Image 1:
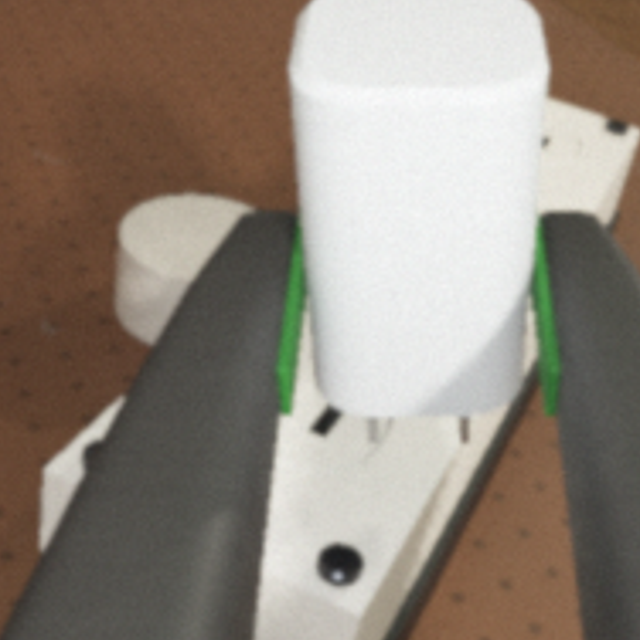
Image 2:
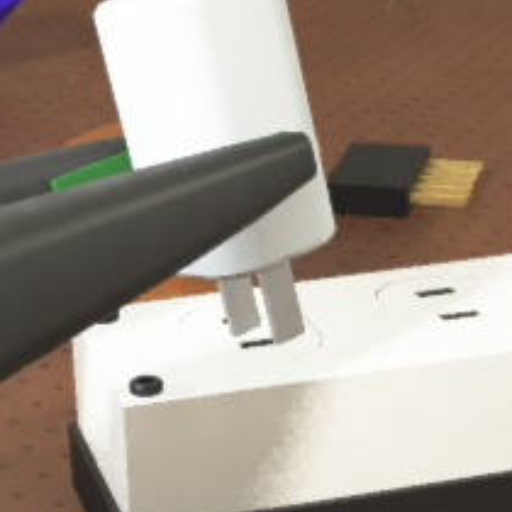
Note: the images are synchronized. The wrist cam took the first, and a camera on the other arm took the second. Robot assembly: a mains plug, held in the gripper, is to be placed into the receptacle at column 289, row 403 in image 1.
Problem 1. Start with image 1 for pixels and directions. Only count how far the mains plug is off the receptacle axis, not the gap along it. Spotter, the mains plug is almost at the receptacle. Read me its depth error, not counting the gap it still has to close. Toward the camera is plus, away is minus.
+8 mm

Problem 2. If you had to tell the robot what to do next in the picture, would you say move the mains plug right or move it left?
I'd say move it left.

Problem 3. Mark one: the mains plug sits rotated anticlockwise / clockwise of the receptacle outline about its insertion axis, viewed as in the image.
anticlockwise

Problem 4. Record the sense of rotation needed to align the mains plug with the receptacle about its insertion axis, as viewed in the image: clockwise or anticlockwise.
clockwise

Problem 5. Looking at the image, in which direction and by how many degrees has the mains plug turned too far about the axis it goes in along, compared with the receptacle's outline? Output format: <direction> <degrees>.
counterclockwise 22

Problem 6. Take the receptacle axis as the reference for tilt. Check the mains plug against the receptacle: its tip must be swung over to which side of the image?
Left

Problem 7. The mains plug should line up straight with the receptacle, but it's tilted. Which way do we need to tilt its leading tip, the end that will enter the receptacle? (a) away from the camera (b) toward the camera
b

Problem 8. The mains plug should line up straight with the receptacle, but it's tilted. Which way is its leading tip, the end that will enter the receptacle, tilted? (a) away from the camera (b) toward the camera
a
